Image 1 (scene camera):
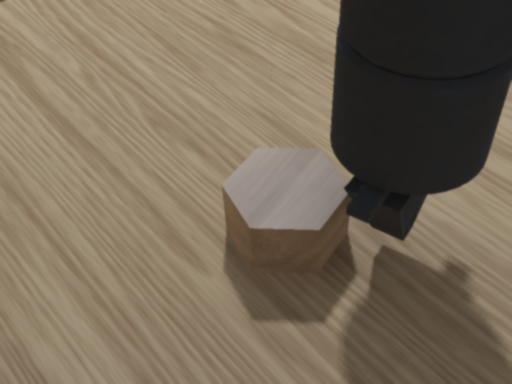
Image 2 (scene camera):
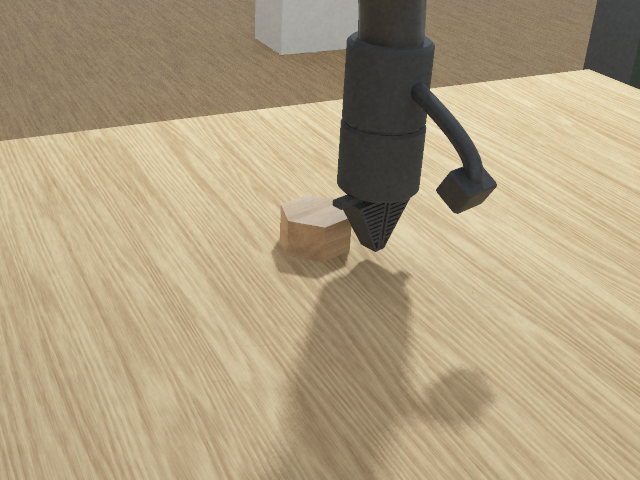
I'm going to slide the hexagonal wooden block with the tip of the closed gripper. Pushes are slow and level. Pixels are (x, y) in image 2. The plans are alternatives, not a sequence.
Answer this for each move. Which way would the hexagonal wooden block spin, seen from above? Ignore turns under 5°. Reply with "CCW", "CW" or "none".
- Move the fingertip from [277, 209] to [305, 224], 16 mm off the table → none
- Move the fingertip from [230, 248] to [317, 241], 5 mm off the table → CCW
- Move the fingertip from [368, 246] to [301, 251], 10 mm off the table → CW
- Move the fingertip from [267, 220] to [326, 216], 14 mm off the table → CW
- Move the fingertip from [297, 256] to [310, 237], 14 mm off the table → none
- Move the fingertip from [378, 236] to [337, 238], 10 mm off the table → CW
